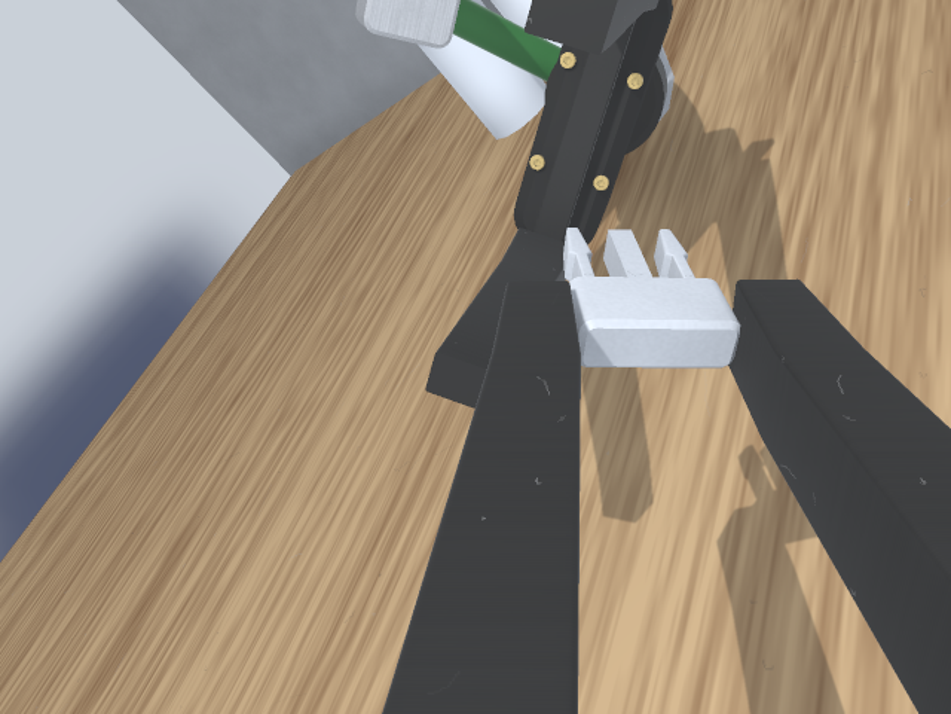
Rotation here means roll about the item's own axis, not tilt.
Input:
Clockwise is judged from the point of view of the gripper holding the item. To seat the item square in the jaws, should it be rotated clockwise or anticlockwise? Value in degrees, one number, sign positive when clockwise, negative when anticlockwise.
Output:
-5.1
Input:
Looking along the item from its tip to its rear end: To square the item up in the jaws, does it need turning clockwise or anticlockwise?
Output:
Clockwise
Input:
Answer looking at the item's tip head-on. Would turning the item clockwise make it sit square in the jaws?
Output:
Yes
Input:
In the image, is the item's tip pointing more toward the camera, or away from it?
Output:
Away
